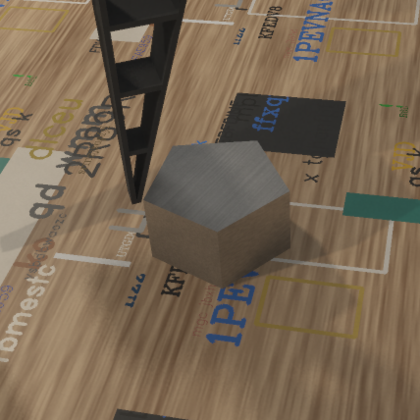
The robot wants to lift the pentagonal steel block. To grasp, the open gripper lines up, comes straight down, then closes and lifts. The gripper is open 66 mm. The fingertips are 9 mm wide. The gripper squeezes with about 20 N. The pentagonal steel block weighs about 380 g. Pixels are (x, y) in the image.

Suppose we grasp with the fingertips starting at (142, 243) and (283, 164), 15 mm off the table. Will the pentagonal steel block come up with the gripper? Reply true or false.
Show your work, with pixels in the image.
Way in: clear.
The fingers overlap it by 13 mm from their tips.
Width at the pads: 50 mm
Once gripped, the pads press on it about 10° from head-on.
Weight: about 380 g
Center of mass: (218, 209), 3 mm horizontally from the middle of where it's gripped
The pads can hold that.
Answer: true
